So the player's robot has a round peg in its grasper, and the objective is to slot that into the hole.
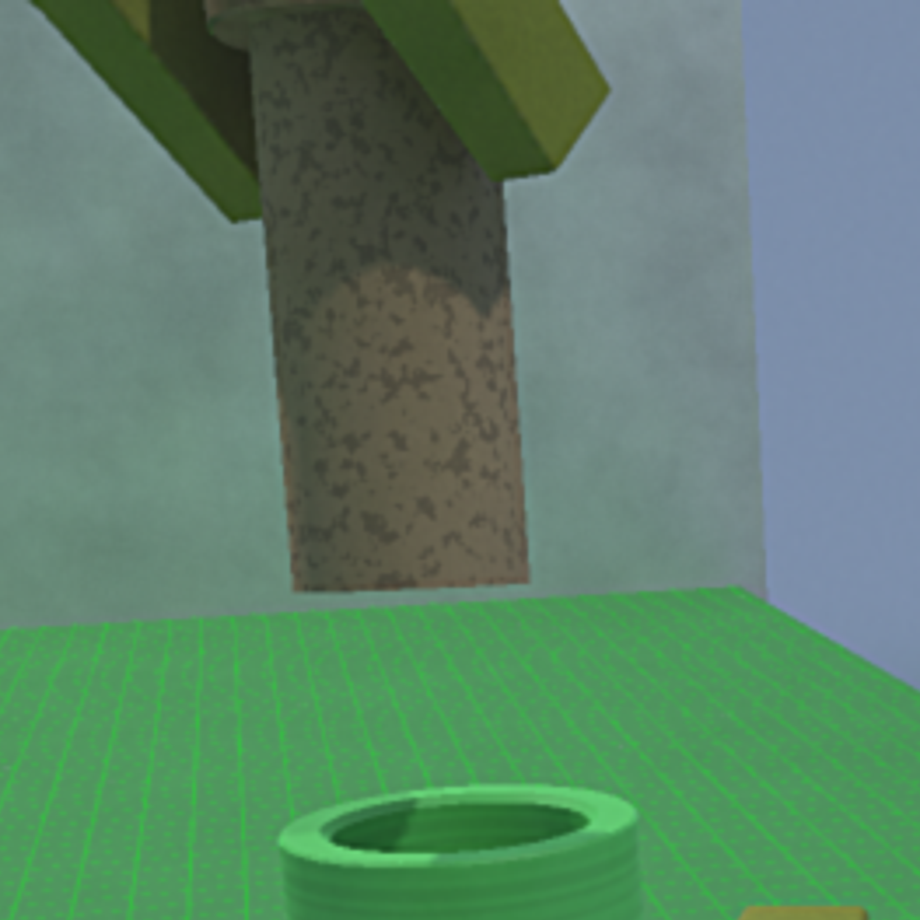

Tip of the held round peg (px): [412, 588]
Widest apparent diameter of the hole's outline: 261 px
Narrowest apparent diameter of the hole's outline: 55 px

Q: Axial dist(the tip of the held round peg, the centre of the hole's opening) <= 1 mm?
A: No
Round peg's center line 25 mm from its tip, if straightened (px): [393, 344]
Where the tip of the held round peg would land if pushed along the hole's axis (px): [432, 829]

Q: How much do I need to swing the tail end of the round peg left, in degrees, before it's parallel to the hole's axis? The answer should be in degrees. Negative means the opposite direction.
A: 0.3

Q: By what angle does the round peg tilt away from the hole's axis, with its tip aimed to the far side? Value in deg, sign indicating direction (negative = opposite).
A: -6.3

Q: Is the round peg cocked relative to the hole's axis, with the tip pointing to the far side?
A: No

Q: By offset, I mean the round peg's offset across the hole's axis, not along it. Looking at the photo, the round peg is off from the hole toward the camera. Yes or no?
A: Yes

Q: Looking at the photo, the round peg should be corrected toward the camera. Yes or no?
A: No
